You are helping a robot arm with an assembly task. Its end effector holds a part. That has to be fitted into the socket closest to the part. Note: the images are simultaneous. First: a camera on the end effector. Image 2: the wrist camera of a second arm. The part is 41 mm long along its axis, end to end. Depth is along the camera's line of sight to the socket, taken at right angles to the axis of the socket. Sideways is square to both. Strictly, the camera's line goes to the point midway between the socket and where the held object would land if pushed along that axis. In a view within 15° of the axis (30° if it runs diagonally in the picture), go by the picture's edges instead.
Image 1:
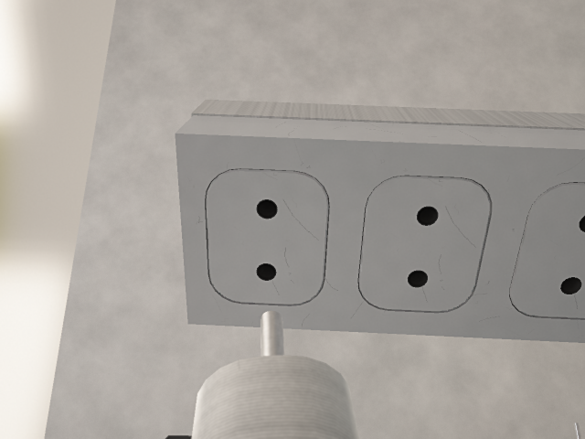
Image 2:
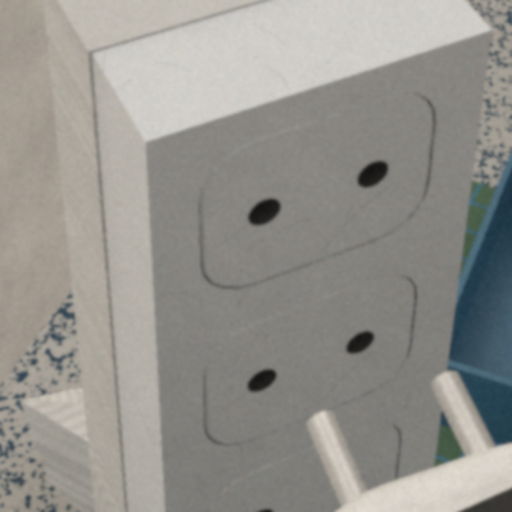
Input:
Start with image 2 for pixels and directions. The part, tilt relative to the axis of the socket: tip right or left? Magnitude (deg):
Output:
7 degrees right

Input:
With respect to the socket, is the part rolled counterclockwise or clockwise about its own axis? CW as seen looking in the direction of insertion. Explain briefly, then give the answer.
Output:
Across its tip, its midline runs from [305, 421] to [456, 373]
Matched to the socket, that would run from [305, 420] to [456, 374]
So it's rolled about 2° counterclockwise
=> Counterclockwise

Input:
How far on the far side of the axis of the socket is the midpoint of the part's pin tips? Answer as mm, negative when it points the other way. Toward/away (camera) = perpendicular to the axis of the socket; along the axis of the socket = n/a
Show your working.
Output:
Image 2: tip at [382, 397], socket at [319, 192]
Image 1: tip at [272, 352], socket at [266, 241]
Let g be the gap along the axis, d the offset away from image 2's camera, and s the offset to the right in image 2
s ≈ -9.1 mm
In image 2 it looks 28.6 mm out along the axis: 0.8 g + 0.6 d + 0.01 s = 28.6
In image 1 it looks 5.6 mm across the axis (right is positive): 0.84 d - 0.54 s = 5.6
Solving: g = 35.3 mm, d = 0.8 mm
=> 0.8

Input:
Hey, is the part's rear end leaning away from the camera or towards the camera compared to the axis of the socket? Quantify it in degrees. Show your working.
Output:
If it were straight, the part would be seen about 60° from end-on
It's seen about 63° from end-on
Its rear end leans 63 - 60 = 3° away from the camera, so its tip points towards the camera
=> 3 degrees away
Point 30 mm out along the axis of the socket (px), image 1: [254, 304]
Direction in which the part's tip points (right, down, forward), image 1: [-0.06, -0.49, 0.87]
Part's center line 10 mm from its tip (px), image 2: [410, 457]
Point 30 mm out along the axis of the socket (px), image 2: [414, 330]
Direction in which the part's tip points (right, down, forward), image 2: [-0.35, -0.69, 0.63]
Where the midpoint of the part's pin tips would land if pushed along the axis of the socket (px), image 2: [272, 228]
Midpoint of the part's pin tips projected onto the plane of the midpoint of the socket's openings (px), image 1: [282, 268]
